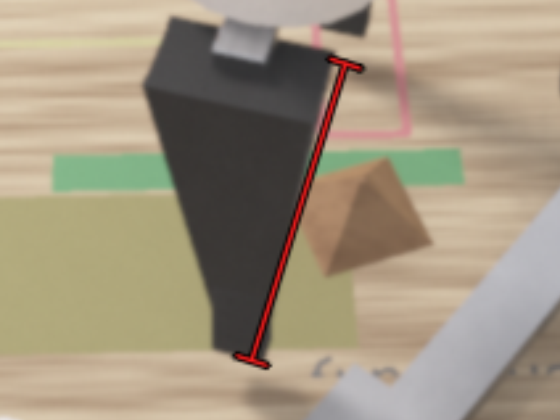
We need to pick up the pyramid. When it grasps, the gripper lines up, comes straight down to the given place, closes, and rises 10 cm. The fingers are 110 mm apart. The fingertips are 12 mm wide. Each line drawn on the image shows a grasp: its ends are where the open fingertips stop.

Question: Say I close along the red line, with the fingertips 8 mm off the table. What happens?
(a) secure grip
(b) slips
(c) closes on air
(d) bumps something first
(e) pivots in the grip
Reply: b
